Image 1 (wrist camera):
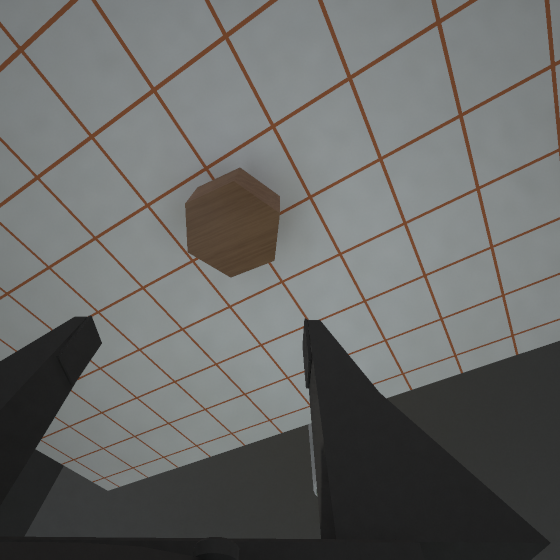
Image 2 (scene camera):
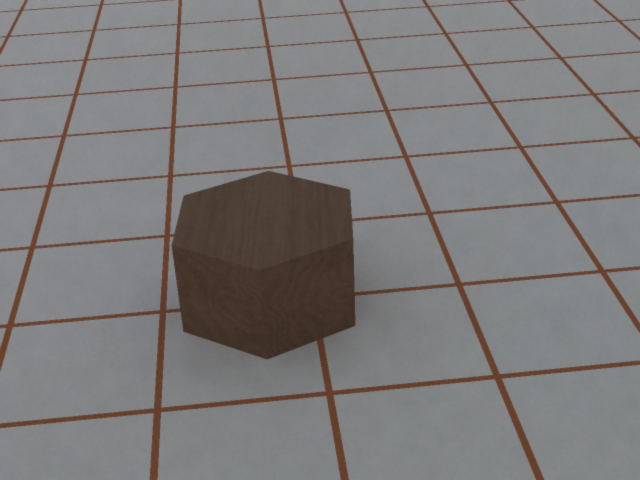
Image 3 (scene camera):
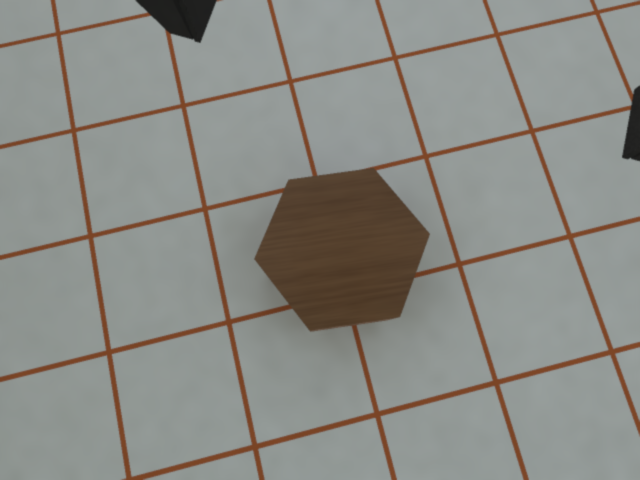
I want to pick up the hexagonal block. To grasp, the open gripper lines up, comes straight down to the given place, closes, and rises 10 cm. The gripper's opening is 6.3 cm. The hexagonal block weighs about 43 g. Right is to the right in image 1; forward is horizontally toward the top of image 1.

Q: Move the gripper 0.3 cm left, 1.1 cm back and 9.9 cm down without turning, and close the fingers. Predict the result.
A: It's held firmly, and lifts cleanly.

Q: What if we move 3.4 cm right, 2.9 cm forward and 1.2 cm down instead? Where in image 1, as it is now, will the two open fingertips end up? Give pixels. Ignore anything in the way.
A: (205, 226) and (423, 230)

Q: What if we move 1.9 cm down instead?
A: (123, 293) and (299, 296)
